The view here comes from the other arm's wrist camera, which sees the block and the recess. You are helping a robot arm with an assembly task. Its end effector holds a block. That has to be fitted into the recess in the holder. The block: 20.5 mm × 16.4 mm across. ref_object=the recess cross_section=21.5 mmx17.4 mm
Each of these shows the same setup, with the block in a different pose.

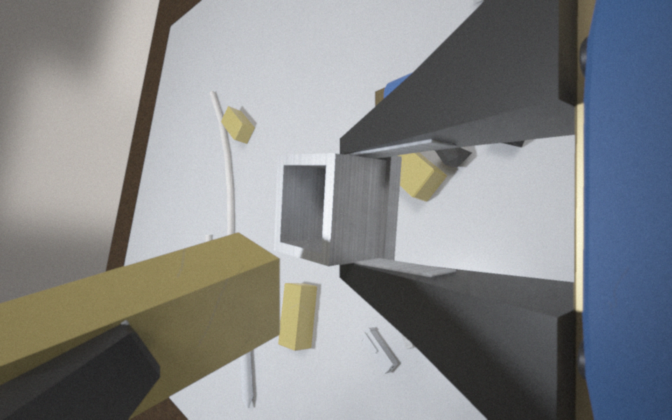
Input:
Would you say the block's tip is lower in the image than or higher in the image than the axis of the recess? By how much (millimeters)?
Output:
lower, 17.6 mm
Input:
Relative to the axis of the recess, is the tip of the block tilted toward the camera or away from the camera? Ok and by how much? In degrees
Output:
toward, 2°
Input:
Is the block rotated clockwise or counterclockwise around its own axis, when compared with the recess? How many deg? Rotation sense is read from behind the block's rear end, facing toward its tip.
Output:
clockwise, 13°
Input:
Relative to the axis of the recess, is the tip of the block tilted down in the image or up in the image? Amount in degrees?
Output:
up, 12°
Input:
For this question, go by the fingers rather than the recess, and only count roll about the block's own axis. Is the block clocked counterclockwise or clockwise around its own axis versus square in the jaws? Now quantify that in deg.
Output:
clockwise, 13°
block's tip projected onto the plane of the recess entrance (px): (299, 274)

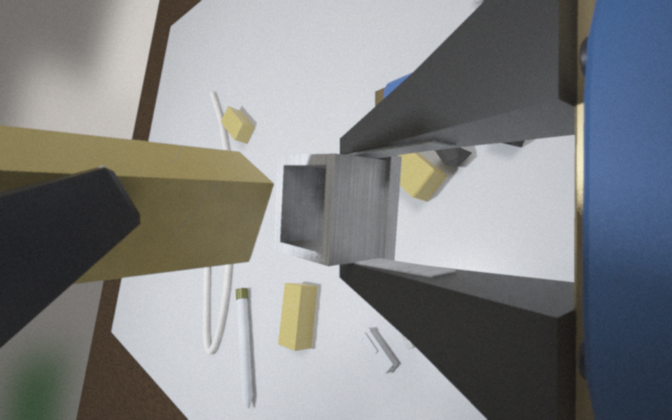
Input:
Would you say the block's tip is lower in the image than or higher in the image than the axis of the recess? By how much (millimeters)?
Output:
higher, 0.2 mm
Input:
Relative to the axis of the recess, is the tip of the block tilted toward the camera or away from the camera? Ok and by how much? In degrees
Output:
0°
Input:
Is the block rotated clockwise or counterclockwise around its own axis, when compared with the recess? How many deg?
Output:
clockwise, 25°
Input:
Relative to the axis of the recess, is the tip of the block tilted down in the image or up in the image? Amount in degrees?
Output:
0°
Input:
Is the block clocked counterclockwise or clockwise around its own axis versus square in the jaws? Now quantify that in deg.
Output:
clockwise, 25°
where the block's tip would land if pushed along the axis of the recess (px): (295, 205)

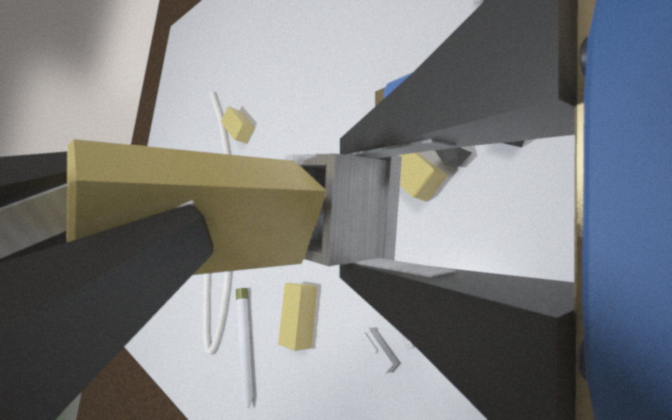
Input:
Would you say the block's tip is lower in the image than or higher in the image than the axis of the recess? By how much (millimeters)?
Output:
lower, 1.3 mm
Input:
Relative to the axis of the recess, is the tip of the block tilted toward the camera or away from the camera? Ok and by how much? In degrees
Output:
toward, 7°
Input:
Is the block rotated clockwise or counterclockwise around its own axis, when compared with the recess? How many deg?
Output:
clockwise, 25°
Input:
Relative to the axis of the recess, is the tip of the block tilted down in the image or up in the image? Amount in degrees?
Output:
down, 1°
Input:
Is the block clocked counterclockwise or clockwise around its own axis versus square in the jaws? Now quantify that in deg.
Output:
counterclockwise, 1°
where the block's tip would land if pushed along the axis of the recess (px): (305, 211)
